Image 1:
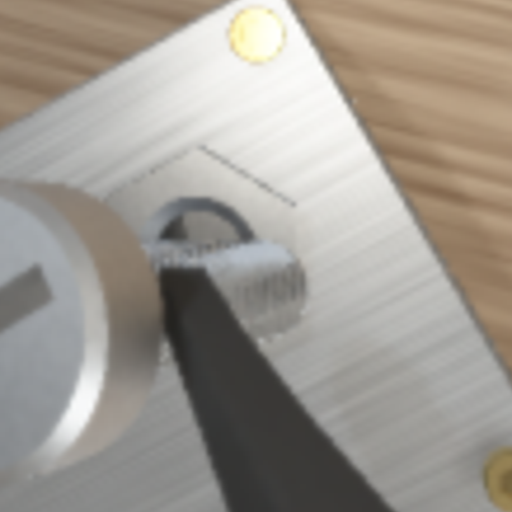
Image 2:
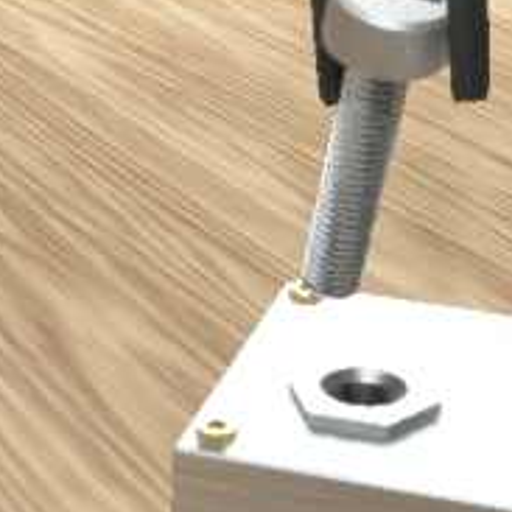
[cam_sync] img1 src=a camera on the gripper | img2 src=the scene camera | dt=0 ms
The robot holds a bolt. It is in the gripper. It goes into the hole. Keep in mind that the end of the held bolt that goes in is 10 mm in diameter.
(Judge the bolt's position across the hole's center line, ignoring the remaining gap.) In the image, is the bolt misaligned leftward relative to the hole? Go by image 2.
Yes
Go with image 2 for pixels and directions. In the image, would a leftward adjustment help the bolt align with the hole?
No
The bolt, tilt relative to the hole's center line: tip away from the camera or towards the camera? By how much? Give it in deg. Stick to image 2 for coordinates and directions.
17° away
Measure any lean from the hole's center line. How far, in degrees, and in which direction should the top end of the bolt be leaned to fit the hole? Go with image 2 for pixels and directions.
8° to the left
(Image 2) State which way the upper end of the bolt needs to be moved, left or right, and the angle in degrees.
Left, 8 degrees
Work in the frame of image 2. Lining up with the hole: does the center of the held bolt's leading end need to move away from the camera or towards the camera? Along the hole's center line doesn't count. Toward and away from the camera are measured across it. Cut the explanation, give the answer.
towards
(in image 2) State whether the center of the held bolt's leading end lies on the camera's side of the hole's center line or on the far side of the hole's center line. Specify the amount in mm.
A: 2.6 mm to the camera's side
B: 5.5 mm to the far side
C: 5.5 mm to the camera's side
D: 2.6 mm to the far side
B
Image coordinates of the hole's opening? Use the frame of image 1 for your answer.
[197, 260]
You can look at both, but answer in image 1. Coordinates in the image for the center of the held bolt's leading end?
[265, 289]
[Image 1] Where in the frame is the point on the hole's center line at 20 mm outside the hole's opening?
[176, 295]
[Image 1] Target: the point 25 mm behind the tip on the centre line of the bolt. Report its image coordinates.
[166, 302]
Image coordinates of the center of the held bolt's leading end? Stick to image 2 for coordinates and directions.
[330, 282]
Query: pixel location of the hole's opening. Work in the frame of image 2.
[364, 386]
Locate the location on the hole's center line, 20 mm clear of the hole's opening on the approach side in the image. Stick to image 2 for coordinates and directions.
[371, 274]
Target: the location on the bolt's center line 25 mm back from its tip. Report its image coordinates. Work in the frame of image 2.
[358, 161]
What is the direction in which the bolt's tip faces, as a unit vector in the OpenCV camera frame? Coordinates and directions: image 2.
[-0.14, 0.73, 0.67]
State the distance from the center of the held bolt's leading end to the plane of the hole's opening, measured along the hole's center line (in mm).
15.8
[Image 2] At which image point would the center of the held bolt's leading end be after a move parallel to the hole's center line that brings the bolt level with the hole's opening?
[324, 368]
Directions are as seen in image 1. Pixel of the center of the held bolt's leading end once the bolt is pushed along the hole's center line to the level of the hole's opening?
[272, 262]
